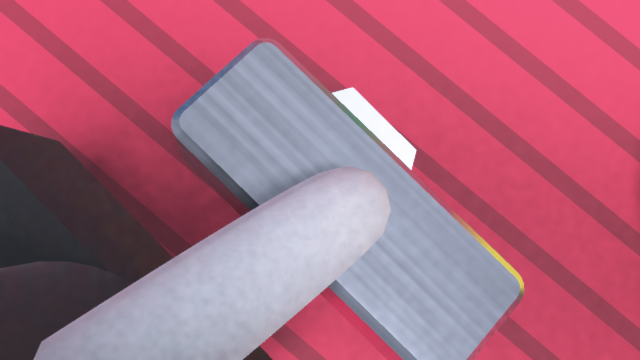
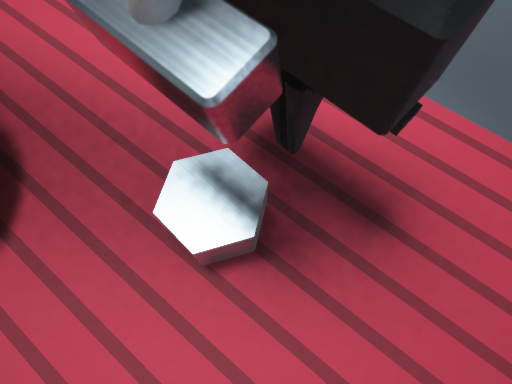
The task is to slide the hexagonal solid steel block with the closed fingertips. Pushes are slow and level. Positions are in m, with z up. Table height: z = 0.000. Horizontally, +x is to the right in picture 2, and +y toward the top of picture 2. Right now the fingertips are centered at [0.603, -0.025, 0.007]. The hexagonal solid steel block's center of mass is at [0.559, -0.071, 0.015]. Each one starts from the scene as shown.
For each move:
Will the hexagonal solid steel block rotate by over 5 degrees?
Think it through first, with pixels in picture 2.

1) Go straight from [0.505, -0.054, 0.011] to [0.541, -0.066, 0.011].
Center of mass: [215, 207]
Path: [127, 184] to [186, 202]
Looking along the push, its line passes 0.001 m right of the center of mass.
That leaves almost no lever to turn it.
Answer: No.

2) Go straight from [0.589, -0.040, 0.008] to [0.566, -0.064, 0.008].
Center of mass: [215, 207]
Path: [267, 164] to [229, 200]
The line of the push goes through the center of mass.
That leaves almost no lever to turn it.
Answer: No.

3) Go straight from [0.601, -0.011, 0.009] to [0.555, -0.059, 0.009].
Center of mass: [215, 207]
Path: [284, 126] to [211, 191]
Looking along the push, its line passes 0.011 m right of the center of mass.
Pushing on the right turns it counterclockwise.
Answer: Yes.
